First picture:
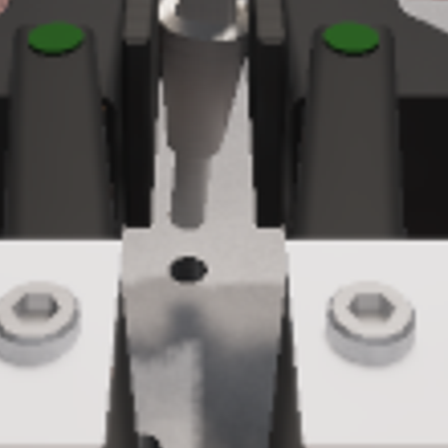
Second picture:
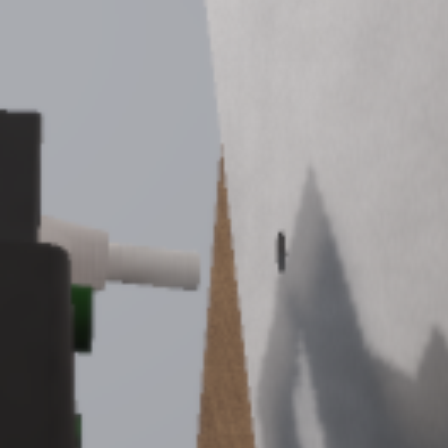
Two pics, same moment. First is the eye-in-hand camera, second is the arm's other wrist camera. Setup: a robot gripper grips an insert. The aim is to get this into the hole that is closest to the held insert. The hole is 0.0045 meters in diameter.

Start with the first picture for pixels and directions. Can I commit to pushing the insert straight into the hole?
Not yet. Tilt the insert's rear end 5 degrees to the left, pivoting on its leading end. Shift the insert 3.3 mm away from the viewer. Then guide it straight in.
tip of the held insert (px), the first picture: (187,219)
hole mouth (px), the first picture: (187,269)
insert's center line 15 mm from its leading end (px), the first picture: (198,97)
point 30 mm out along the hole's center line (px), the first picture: (187,31)
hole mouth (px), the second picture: (281,252)
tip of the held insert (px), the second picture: (197,271)
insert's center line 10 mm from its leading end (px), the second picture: (101,261)
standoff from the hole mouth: 9.1 mm
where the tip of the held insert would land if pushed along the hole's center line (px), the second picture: (286,276)
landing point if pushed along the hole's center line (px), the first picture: (187,290)
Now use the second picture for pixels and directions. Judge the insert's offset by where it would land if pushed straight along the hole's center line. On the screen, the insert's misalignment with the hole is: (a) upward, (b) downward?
(b) downward
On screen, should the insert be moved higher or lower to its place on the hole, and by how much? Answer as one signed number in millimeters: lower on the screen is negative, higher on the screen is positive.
+2.5 mm
